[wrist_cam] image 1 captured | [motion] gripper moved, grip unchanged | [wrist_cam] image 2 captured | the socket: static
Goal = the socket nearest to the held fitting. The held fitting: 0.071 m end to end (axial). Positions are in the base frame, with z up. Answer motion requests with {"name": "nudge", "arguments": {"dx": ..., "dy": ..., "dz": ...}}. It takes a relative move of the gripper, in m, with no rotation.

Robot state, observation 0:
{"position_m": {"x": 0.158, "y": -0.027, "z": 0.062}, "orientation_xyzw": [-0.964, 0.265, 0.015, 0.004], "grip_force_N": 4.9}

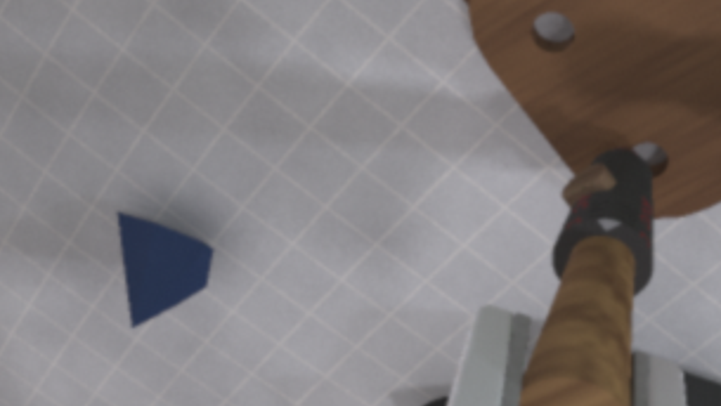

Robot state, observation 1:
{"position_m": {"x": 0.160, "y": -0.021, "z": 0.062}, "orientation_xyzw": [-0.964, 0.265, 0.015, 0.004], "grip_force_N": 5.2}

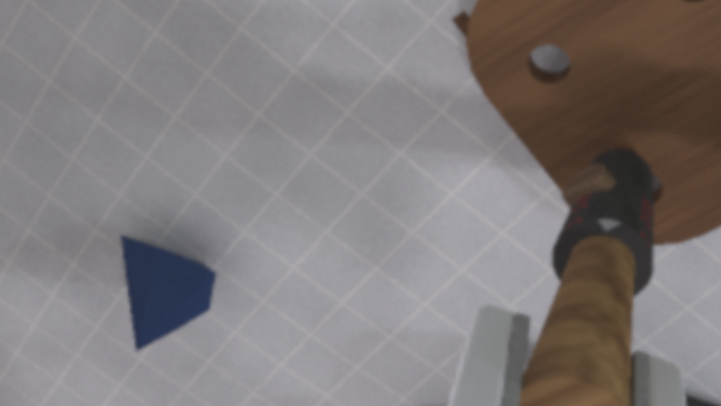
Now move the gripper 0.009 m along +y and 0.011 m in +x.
{"name": "nudge", "arguments": {"dx": 0.011, "dy": 0.009, "dz": 0.000}}
